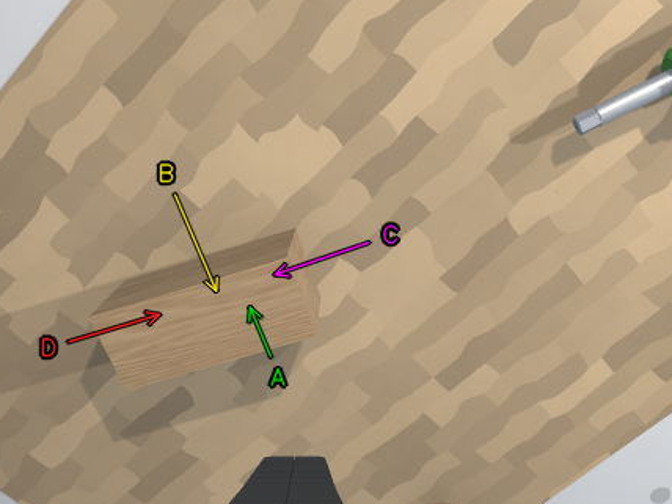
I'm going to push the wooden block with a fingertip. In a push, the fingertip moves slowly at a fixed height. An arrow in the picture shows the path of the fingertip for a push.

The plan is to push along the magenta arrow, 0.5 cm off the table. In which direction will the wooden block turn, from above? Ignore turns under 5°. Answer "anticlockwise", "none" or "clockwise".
none
